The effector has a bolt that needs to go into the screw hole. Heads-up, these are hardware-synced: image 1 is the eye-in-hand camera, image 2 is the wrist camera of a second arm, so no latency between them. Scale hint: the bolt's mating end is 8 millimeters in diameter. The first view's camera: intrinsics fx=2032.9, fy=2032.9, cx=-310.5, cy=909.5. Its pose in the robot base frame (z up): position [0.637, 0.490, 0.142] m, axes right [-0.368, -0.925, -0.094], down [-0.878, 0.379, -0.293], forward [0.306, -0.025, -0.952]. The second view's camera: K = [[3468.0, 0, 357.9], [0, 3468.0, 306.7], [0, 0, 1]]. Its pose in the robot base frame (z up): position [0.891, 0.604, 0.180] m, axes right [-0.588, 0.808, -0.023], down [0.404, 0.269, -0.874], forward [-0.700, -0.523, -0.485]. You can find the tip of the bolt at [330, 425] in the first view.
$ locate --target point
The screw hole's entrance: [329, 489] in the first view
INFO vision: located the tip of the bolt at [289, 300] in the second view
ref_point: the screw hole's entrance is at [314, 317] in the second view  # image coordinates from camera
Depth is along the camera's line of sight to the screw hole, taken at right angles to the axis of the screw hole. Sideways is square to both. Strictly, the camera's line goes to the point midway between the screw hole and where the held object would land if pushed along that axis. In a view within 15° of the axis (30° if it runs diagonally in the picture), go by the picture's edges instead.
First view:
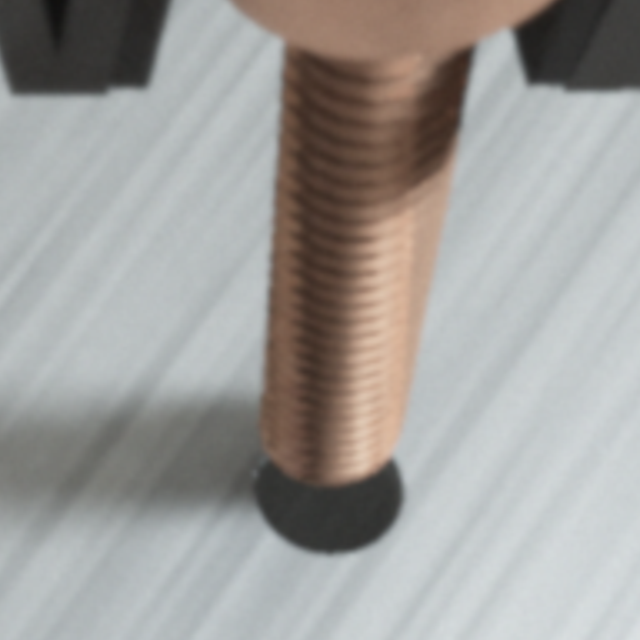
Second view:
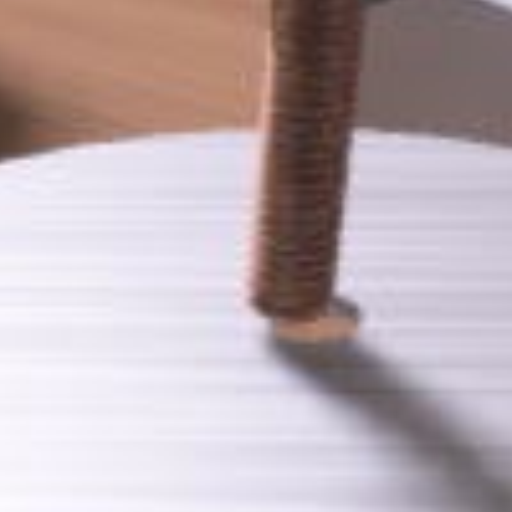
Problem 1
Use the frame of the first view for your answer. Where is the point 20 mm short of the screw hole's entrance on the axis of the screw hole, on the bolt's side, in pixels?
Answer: [413, 288]
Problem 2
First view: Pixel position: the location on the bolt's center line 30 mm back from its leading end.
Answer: [371, 106]
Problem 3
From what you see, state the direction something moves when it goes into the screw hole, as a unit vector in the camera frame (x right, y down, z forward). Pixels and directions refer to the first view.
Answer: [0.09, 0.29, 0.95]
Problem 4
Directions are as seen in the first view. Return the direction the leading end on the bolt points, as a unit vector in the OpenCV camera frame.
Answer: [0.24, 0.24, 0.94]
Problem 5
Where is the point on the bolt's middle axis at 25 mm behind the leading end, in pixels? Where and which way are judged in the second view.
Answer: [314, 52]
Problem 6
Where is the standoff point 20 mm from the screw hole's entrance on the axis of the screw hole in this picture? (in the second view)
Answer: [307, 111]
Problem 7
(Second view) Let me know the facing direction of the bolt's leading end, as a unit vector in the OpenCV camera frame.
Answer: [-0.10, 0.82, 0.57]
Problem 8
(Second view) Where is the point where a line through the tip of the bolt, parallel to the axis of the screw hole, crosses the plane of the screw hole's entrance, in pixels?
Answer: [290, 327]
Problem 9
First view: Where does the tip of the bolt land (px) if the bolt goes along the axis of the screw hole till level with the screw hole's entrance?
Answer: [321, 449]
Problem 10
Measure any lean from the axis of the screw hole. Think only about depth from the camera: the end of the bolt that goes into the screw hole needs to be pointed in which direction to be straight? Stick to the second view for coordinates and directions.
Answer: Toward the camera
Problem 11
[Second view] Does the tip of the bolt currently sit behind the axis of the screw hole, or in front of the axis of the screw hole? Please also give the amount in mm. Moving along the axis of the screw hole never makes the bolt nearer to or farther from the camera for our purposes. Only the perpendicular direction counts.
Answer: In front, 1.5 mm
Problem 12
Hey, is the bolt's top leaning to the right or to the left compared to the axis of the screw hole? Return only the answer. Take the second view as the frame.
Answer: Right
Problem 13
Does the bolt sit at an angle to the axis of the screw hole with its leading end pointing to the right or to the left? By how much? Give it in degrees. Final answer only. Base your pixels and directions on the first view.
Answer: Right, 6°
